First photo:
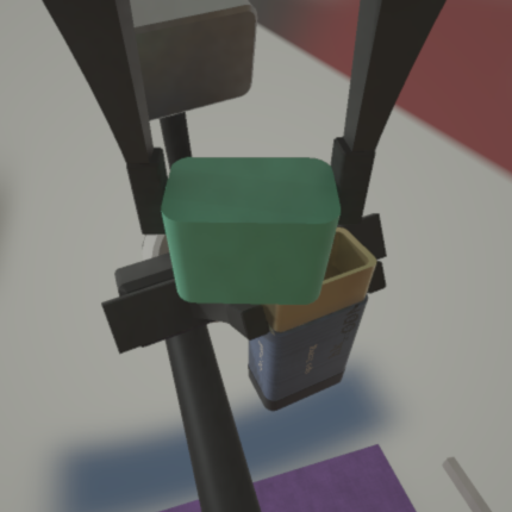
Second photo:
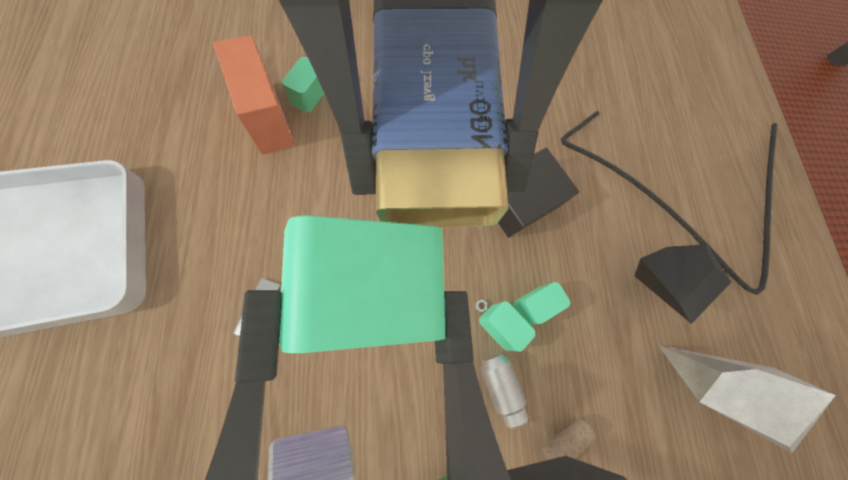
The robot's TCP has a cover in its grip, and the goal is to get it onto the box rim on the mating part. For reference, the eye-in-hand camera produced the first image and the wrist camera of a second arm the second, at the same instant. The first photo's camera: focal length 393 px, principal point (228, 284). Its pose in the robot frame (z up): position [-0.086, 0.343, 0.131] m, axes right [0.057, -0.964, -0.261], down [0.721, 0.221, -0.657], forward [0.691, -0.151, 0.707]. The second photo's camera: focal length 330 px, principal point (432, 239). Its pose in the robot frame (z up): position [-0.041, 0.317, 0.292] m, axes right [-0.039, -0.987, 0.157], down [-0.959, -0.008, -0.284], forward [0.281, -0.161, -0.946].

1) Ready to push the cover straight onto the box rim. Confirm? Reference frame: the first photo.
No. Swing the cover's rear end 3° to the far side, pivoting on its leading end. Turn it 26° counterclockwise, as seen from its rear end. Move the cover 18 mm right and 9 mm to the far side. Then push it straight on.
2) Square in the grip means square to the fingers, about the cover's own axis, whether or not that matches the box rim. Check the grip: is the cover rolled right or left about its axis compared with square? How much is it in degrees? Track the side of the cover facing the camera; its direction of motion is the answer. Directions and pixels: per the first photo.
4° left
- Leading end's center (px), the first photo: (248, 270)
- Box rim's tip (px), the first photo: (313, 260)
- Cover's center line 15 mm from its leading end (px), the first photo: (249, 229)
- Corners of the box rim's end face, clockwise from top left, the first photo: (247, 256), (342, 225), (380, 263), (278, 300)
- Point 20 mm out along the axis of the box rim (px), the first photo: (322, 202)
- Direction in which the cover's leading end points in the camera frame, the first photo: [0.02, 0.63, 0.77]
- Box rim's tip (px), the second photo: (441, 218)
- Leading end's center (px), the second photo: (364, 230)
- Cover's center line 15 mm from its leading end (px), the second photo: (364, 288)
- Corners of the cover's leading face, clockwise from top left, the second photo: (290, 213), (449, 226), (412, 240), (283, 232)
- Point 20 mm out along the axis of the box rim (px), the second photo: (443, 293)
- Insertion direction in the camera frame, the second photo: [-0.03, -0.97, 0.22]
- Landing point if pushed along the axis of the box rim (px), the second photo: (365, 218)
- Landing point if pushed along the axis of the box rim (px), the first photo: (248, 278)
